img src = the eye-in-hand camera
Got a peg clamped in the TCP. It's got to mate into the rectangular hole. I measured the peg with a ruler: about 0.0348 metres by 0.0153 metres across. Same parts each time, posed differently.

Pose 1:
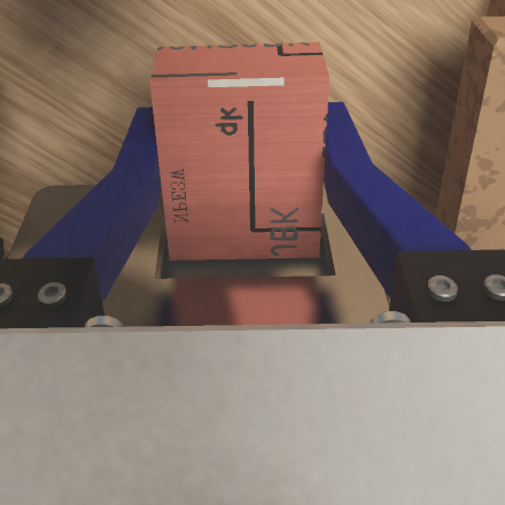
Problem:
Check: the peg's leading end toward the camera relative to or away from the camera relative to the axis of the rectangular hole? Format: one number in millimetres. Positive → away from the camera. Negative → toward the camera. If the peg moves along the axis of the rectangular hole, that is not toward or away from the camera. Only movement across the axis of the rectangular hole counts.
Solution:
0.0
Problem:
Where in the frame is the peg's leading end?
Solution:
(243, 236)
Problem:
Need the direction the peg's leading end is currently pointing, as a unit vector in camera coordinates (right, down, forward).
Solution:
[0.04, 0.86, 0.51]
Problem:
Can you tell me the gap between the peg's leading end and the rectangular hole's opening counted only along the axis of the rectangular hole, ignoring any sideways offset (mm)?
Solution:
2.3 mm

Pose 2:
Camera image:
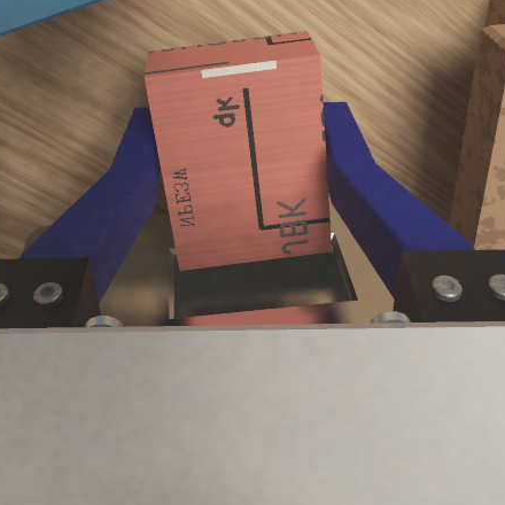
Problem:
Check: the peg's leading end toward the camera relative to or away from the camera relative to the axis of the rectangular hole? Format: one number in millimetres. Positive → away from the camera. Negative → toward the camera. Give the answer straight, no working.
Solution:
5.5
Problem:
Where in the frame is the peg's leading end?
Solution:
(252, 240)
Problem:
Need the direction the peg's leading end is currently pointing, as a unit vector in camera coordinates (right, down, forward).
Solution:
[0.12, 0.91, 0.41]
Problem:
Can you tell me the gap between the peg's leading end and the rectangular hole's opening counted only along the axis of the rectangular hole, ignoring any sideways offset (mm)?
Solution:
5.0 mm

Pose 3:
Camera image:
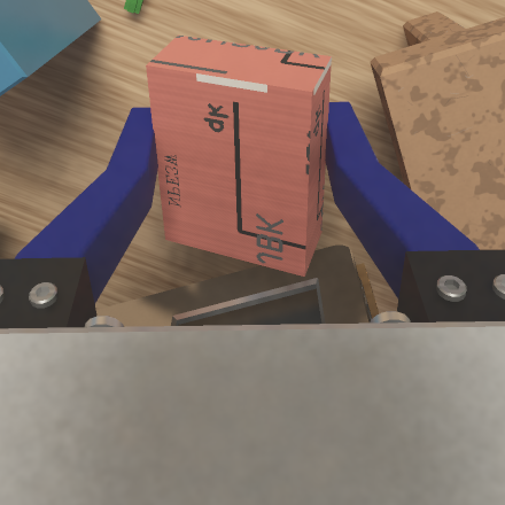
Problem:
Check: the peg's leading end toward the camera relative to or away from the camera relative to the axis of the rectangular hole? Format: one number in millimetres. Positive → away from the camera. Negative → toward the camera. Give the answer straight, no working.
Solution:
-2.1
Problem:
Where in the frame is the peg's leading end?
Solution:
(243, 236)
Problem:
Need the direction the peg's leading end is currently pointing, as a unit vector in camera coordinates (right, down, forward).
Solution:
[0.04, 0.86, 0.51]
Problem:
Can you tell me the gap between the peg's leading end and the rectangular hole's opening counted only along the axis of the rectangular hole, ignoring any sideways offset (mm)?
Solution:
23.9 mm

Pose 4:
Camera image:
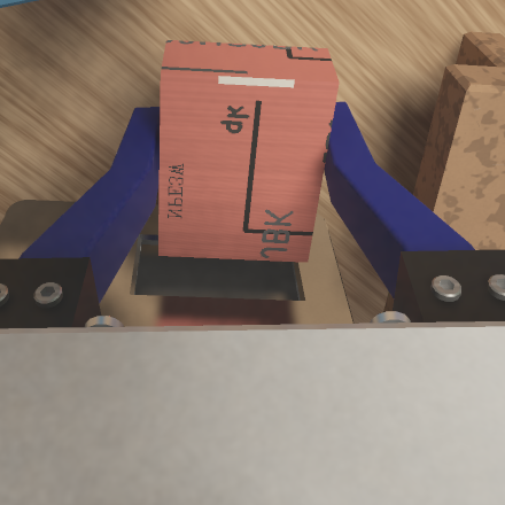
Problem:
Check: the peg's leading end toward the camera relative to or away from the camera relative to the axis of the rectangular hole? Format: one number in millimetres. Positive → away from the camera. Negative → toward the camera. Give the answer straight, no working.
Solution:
-1.2
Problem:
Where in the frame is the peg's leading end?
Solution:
(232, 236)
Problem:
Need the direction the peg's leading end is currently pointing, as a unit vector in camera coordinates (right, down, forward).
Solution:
[-0.06, 0.86, 0.50]
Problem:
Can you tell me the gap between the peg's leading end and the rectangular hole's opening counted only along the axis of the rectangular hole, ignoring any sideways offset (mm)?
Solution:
10.6 mm

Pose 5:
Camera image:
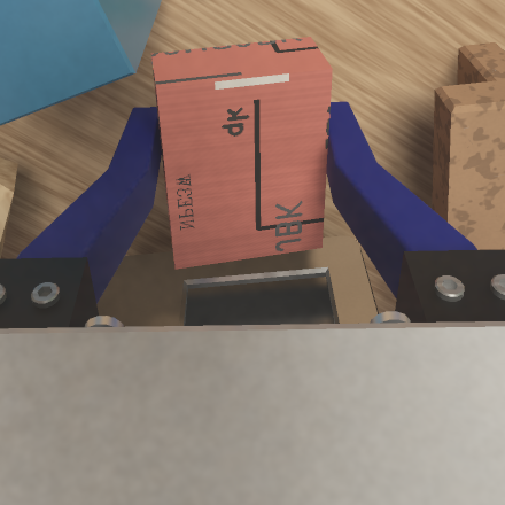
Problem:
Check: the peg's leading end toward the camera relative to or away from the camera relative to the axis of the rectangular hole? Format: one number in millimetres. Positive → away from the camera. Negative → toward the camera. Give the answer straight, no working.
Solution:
-6.7
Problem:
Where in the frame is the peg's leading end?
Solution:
(243, 236)
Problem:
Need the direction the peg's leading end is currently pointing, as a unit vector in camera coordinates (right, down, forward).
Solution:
[0.04, 0.86, 0.51]
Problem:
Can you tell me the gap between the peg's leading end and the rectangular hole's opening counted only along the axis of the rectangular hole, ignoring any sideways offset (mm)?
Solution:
27.5 mm

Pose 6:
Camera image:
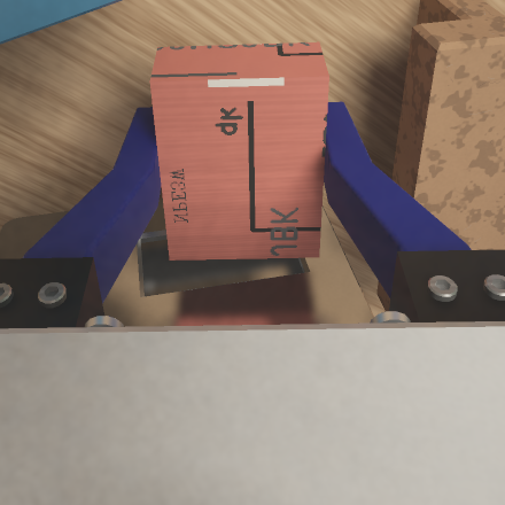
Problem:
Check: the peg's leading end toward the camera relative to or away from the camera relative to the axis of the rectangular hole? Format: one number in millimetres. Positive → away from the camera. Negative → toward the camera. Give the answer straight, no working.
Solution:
-4.4
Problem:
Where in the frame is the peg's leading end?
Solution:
(243, 236)
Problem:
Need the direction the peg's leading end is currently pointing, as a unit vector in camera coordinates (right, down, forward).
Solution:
[0.04, 0.86, 0.51]
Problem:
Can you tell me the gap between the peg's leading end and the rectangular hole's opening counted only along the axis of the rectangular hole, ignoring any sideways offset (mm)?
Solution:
9.2 mm

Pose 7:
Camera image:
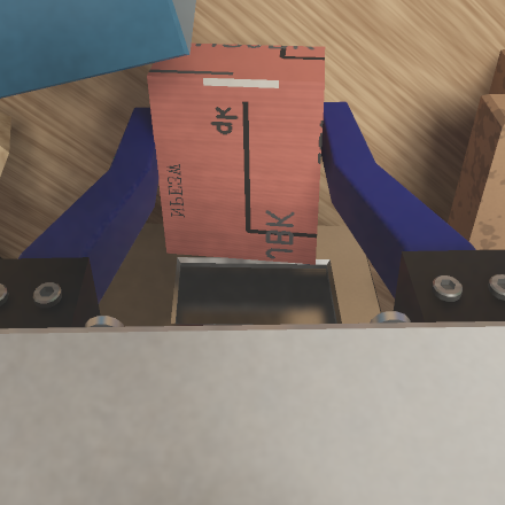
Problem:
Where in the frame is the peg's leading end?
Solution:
(243, 236)
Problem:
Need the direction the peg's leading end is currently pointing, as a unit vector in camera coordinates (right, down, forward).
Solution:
[0.04, 0.86, 0.51]
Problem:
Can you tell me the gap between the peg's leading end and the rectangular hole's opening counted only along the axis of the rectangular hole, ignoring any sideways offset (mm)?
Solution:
18.4 mm

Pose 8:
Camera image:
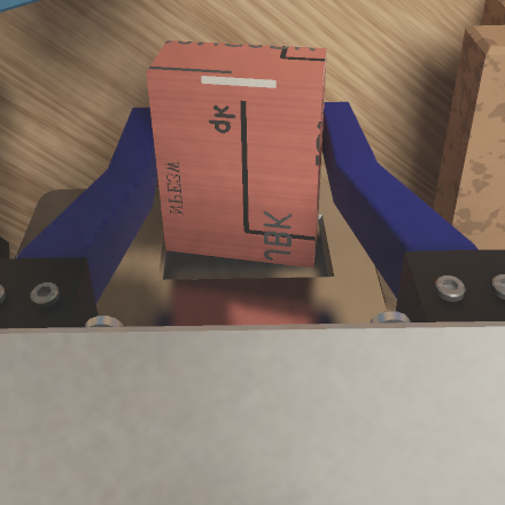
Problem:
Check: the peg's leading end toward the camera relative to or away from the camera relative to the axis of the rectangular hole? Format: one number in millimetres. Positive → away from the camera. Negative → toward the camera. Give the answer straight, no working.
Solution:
-3.1
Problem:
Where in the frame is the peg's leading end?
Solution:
(243, 236)
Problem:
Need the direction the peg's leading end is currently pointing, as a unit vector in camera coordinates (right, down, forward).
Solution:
[0.04, 0.87, 0.50]
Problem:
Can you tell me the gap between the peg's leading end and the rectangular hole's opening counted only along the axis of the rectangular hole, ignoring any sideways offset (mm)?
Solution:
5.8 mm
